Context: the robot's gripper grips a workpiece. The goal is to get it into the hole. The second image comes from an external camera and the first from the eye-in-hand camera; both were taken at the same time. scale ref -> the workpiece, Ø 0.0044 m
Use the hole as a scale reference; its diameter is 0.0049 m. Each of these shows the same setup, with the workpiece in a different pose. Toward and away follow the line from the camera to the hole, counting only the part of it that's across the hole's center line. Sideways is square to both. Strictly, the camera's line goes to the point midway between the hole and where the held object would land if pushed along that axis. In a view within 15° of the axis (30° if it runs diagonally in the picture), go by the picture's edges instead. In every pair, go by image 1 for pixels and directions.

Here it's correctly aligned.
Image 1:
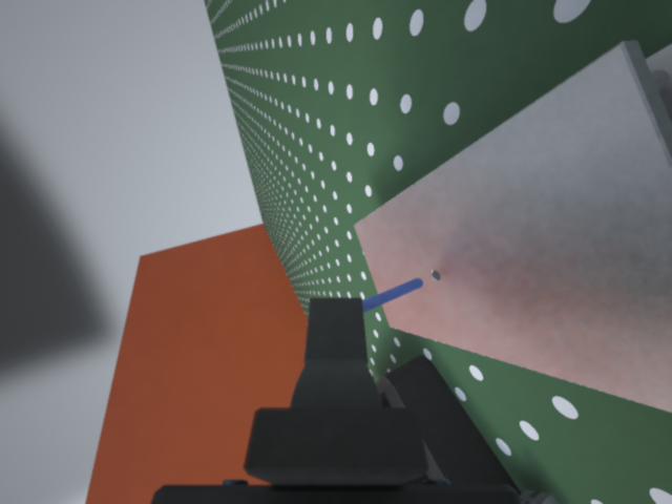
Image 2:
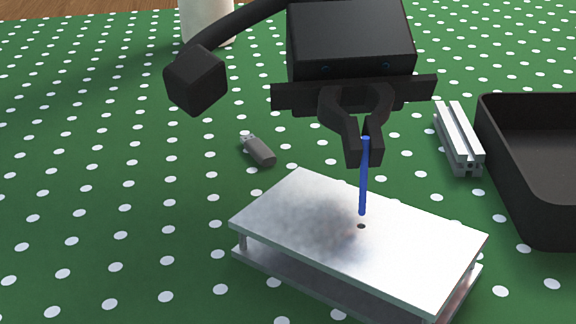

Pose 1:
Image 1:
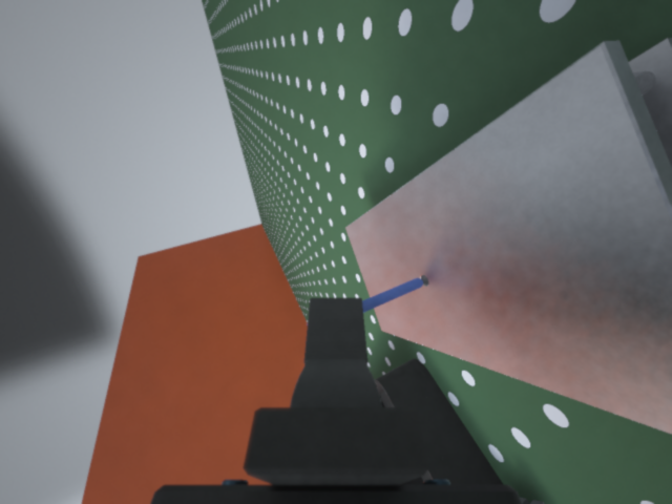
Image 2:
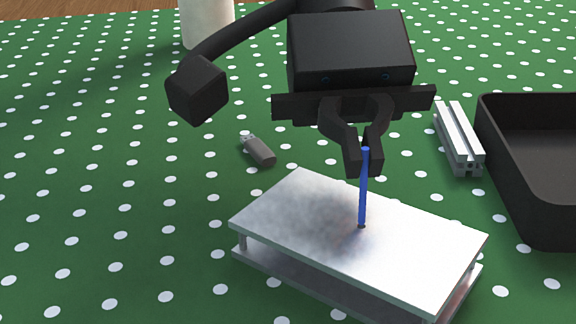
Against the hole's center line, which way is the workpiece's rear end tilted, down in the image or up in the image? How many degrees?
0°

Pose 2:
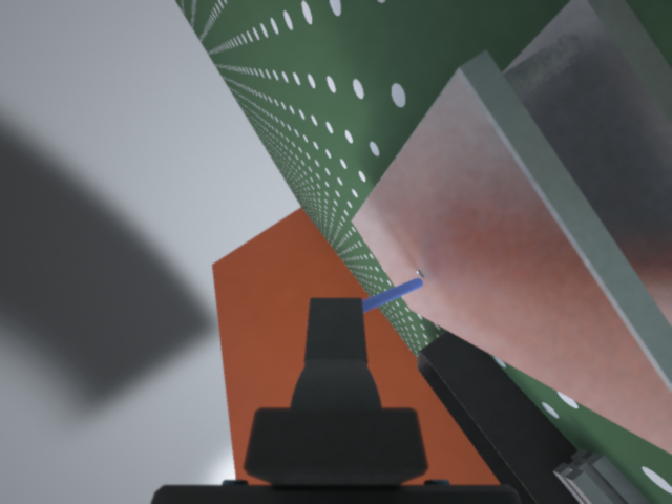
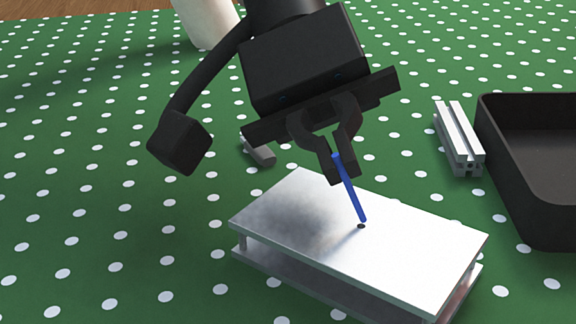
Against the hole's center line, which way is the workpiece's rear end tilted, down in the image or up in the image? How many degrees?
10° up

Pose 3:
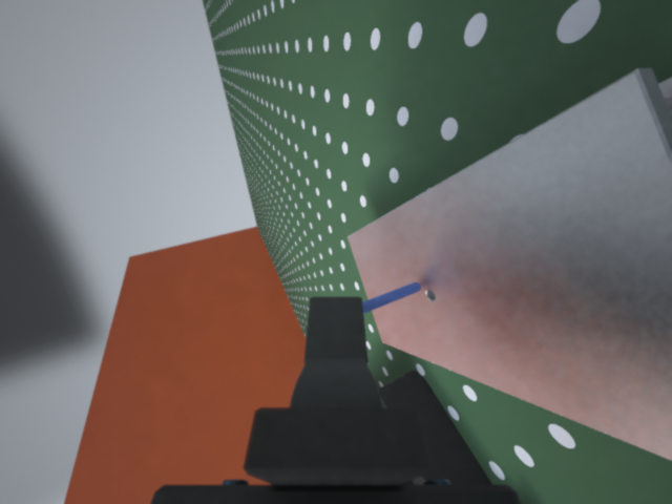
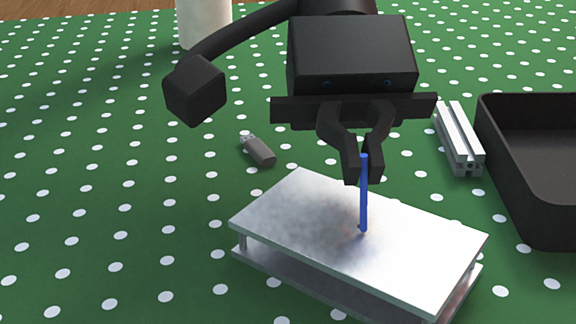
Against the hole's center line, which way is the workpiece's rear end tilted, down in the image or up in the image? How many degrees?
1° up

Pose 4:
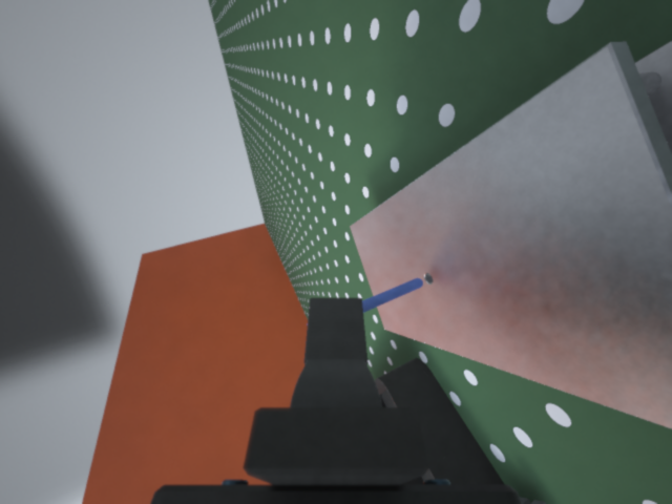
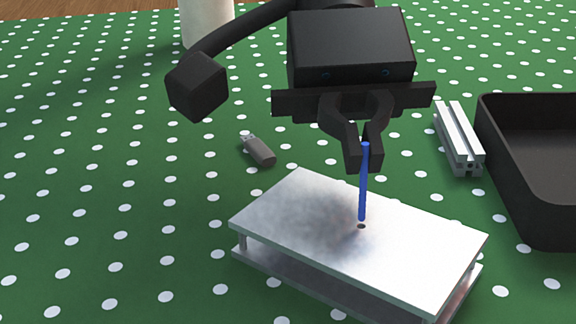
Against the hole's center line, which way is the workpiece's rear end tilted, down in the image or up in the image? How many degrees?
1° down
